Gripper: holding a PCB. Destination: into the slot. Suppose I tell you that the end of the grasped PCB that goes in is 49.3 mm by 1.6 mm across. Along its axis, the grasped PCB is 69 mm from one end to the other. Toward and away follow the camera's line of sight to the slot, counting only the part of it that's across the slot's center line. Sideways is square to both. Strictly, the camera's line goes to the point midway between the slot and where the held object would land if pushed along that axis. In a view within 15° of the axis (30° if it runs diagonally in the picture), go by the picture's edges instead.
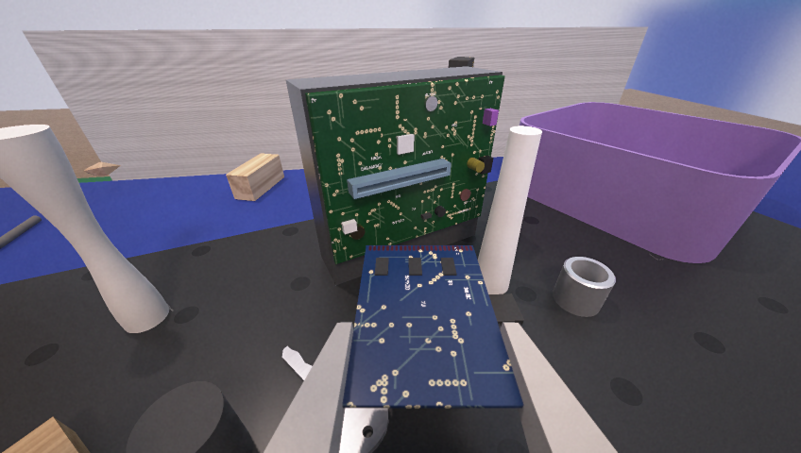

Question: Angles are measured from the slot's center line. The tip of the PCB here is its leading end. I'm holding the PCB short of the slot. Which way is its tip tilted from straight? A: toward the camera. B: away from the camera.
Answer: B
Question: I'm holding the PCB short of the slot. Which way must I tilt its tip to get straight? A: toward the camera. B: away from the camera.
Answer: A
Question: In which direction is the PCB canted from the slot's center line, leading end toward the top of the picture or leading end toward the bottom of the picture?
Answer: up
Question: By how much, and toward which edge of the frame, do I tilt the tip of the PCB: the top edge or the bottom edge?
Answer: 22° toward the bottom edge
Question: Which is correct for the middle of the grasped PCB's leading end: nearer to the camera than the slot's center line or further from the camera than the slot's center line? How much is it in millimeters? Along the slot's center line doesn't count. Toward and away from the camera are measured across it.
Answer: further, 12.7 mm
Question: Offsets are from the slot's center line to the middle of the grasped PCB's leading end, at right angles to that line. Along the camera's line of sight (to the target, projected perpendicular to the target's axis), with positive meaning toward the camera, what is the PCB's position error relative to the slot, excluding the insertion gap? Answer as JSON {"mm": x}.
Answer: {"mm": -12.7}
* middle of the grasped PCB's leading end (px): (419, 246)
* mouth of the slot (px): (405, 179)
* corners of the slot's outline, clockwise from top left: (357, 188), (447, 167), (446, 172), (358, 193)
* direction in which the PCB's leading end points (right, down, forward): [0.00, -0.58, 0.82]
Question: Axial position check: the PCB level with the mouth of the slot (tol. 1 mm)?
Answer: no
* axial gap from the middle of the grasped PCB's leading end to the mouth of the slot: 24.9 mm
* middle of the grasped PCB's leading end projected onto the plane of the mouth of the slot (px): (394, 220)
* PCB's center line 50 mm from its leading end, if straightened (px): (496, 325)
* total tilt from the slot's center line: 29°
